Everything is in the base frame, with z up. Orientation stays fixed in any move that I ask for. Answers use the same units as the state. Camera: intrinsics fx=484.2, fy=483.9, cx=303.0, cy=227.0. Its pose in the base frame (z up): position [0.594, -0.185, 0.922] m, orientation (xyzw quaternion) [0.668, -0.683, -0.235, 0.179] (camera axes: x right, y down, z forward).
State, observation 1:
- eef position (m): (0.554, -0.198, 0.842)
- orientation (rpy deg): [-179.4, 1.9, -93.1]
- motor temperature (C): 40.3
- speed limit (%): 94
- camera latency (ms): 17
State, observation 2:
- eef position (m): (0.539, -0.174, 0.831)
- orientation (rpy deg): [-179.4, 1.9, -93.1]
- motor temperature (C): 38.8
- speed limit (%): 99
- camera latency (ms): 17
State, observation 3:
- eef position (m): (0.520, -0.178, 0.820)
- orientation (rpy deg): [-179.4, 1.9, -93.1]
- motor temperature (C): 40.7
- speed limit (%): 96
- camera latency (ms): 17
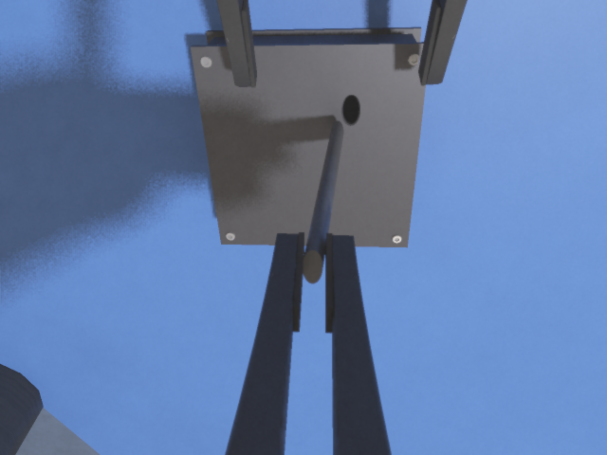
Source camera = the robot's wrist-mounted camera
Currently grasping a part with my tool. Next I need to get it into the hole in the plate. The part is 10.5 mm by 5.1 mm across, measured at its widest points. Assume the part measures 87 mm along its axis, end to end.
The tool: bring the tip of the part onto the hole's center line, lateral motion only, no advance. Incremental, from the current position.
(0.007, -0.005, 0.000)

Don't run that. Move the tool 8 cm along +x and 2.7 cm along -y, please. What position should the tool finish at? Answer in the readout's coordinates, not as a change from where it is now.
(0.600, -0.205, 0.820)

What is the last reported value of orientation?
[-179.4, 1.9, -93.1]
